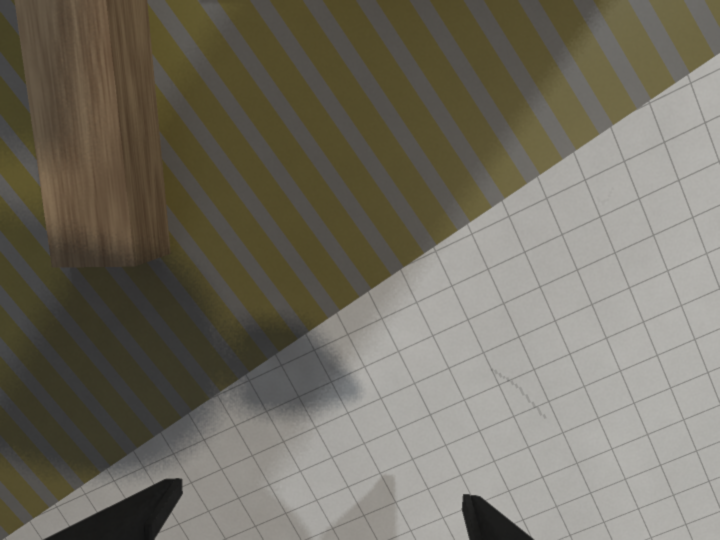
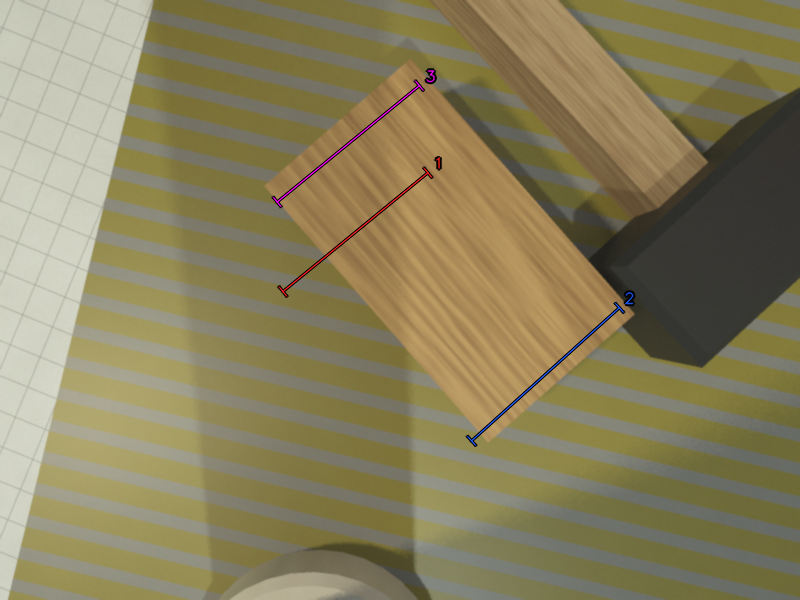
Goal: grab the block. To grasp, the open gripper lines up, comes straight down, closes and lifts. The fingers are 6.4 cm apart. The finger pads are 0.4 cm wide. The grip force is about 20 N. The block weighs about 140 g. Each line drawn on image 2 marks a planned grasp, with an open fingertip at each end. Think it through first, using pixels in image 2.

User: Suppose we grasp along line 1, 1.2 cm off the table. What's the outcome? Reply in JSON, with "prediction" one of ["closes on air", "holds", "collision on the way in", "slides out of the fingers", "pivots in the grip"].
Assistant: Open fingertips: [282, 291] and [427, 172]
Way in: a finger hits the block at [432, 143].
Answer: {"prediction": "collision on the way in"}
